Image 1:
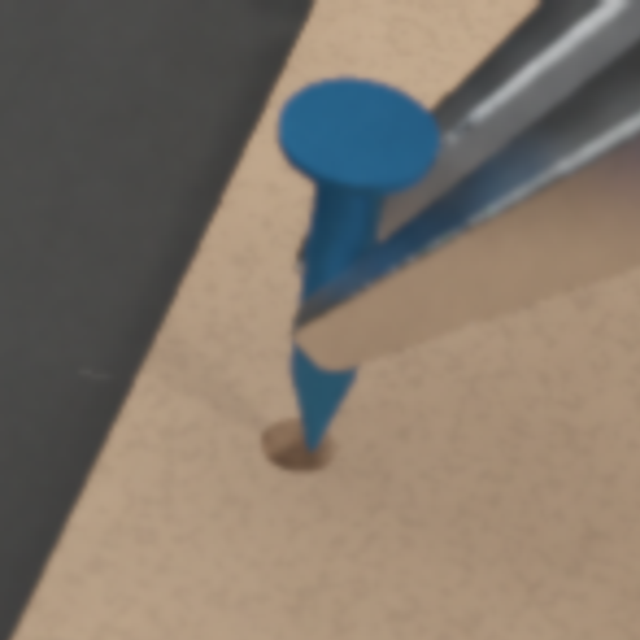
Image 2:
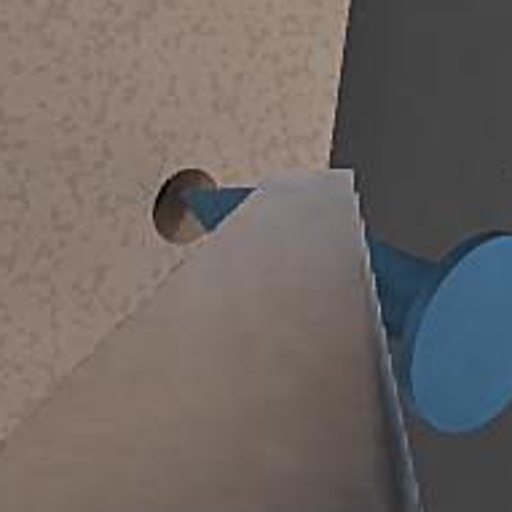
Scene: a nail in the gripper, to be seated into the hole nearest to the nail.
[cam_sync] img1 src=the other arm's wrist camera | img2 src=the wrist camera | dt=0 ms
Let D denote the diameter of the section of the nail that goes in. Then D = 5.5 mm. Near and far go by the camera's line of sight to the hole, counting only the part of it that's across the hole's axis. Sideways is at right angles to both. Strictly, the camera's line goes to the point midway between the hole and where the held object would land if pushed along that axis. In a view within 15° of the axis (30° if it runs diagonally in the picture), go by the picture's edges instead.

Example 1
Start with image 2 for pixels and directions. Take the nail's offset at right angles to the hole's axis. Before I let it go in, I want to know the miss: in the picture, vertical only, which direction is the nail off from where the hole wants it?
Up

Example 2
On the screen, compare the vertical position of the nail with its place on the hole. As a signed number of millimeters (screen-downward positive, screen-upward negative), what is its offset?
-0.8 mm

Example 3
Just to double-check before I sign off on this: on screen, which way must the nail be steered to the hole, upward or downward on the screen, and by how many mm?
Downward, 0.8 mm

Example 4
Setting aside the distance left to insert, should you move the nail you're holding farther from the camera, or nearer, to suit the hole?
Farther

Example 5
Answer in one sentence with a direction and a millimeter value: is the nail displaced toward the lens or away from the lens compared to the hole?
It is displaced 2.0 mm toward the lens.
